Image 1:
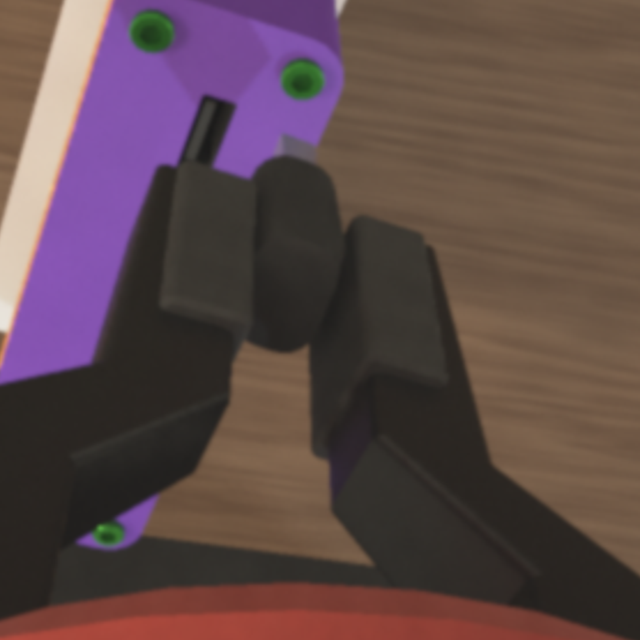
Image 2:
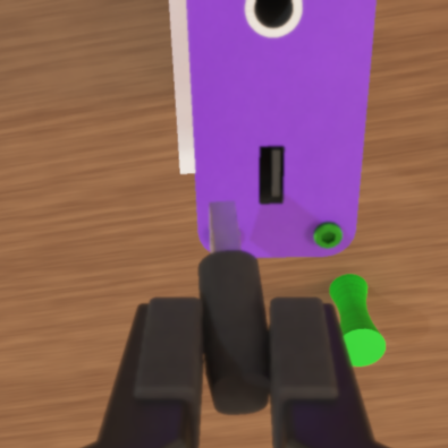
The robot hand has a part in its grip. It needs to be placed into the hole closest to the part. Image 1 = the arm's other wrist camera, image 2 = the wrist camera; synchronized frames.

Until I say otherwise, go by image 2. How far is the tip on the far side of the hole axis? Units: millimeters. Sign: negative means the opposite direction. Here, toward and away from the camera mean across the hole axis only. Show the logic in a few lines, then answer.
Image 2: tip at (221, 224), hole at (271, 175)
Image 1: tip at (281, 181), hole at (206, 136)
Let g be the gap along the axis, d the offset away from image 2's camera, and s the offset to the right in image 2
s ≈ -9.3 mm
In image 2 it looks 7.7 mm out along the axis: 0.45 g + 0.89 d + 0.07 s = 7.7
In image 1 it looks 4.7 mm out along the axis: 0.54 g - 0.82 d - 0.18 s = 4.7
Solving: g = 11.2 mm, d = 3.7 mm
Answer: 3.7
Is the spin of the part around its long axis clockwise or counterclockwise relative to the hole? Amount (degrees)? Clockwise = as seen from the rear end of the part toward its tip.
1° clockwise
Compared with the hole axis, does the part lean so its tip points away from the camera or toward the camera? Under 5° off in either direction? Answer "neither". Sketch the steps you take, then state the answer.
Tip at (221, 224)
30 mm back along its center line: (238, 366)
If it were straight, that would be at (218, 330)
The difference has a component of 42.9 px away from the camera
At about 5.17 px/mm, that's 42.9 / 5.17 = 8.3 mm
Its rear end leans asin(8.3 / 30) = 16° that way, so its tip points toward the camera
Answer: toward
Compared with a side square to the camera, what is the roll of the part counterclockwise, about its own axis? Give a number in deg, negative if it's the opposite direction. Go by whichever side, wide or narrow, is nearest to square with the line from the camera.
-4
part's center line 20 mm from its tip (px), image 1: (283, 239)
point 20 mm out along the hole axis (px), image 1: (197, 227)
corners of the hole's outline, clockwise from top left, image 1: (203, 93), (238, 103), (209, 177), (175, 167)
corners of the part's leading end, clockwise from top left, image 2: (208, 201), (234, 199), (234, 245), (209, 247)
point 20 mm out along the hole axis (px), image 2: (276, 230)
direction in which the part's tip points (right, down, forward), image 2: [-0.10, -0.77, 0.64]
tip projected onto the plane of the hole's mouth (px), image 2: (222, 194)
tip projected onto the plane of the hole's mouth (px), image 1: (281, 133)
